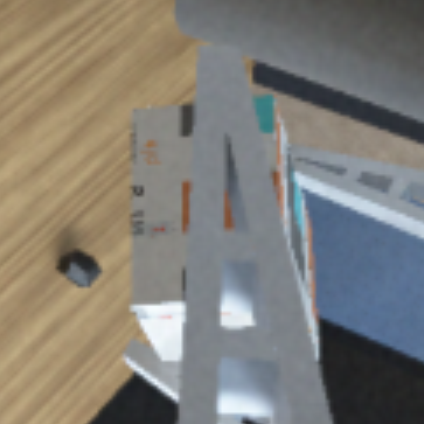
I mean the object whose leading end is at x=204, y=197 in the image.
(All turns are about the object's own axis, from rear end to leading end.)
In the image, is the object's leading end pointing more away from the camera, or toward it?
Toward
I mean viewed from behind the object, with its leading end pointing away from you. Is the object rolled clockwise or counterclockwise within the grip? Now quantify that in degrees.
30 deg clockwise
